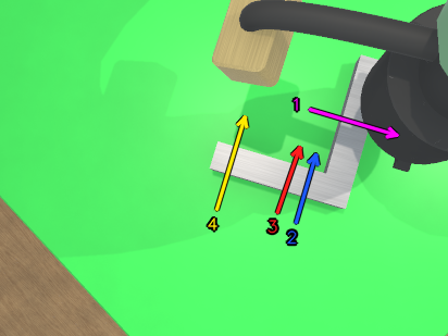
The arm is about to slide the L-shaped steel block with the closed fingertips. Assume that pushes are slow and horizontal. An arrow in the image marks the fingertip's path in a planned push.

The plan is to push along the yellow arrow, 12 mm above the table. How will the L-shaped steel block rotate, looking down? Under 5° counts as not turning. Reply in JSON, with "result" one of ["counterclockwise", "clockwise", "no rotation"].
{"result": "clockwise"}

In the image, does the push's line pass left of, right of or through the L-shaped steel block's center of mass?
Left of it

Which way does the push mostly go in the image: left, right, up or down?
up

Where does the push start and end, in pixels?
From (216, 209) to (244, 117)
